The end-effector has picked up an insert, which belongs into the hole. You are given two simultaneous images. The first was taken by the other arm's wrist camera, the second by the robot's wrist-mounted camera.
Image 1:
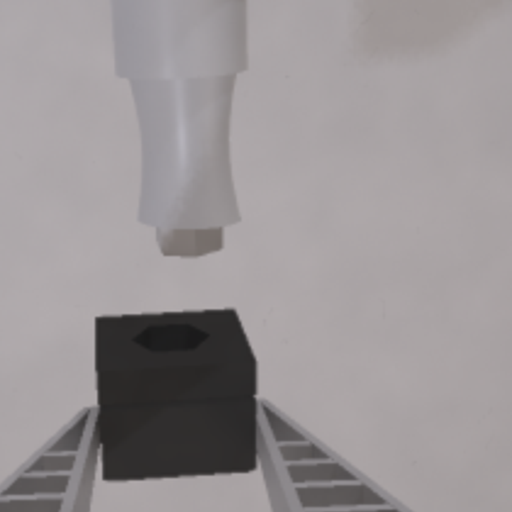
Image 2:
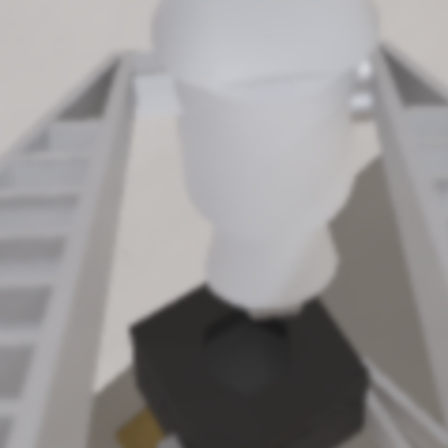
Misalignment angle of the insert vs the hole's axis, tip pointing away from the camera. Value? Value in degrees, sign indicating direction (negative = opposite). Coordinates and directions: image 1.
0
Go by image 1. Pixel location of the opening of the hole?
(170, 337)
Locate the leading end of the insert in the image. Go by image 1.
(189, 247)
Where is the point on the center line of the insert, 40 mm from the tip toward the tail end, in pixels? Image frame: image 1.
(179, 27)
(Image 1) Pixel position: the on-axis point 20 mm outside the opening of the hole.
(167, 239)
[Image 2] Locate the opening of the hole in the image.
(247, 348)
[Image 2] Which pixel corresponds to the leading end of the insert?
(270, 281)
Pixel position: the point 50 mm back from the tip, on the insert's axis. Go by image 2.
(266, 90)
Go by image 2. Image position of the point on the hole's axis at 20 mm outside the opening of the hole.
(247, 288)
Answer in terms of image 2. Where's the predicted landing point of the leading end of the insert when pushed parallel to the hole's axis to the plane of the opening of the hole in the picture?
(269, 336)
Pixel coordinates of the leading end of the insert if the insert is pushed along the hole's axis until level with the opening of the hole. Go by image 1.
(192, 336)
